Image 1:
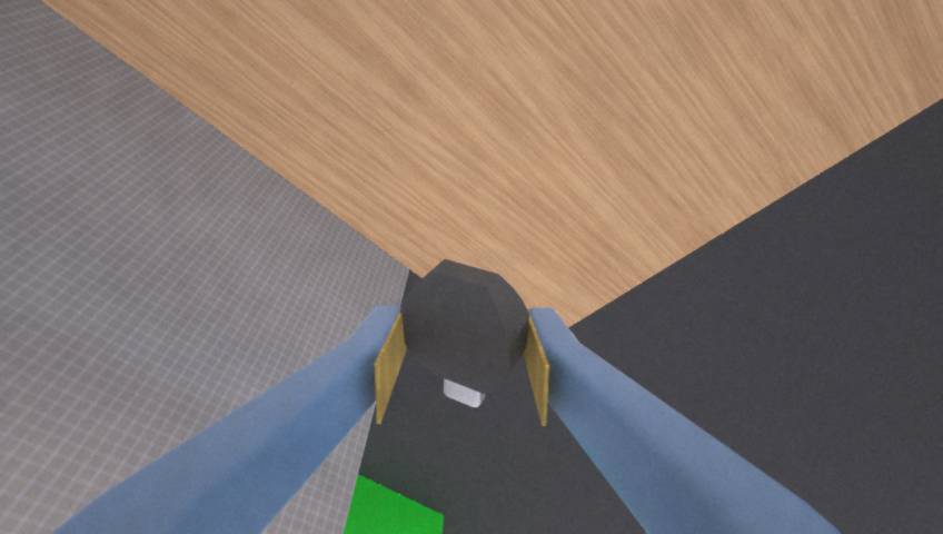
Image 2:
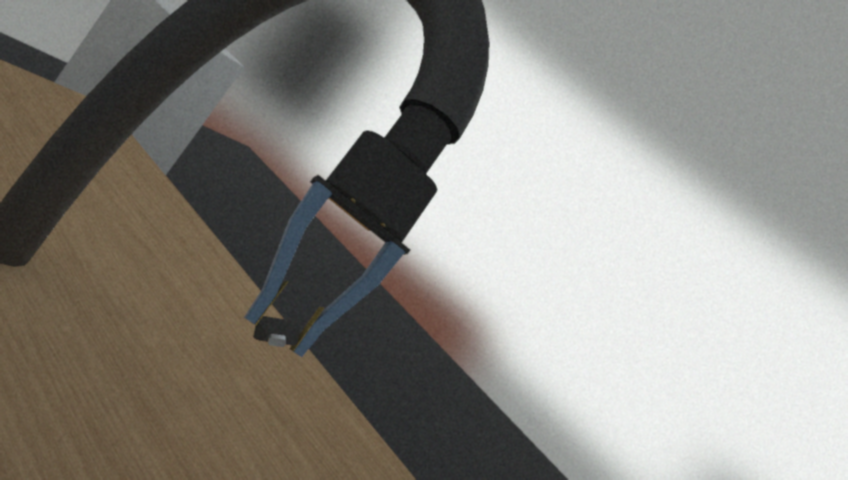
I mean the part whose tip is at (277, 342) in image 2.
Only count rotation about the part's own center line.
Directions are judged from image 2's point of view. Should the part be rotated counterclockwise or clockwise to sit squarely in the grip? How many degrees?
27° clockwise

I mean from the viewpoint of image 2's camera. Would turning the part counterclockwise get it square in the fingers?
no
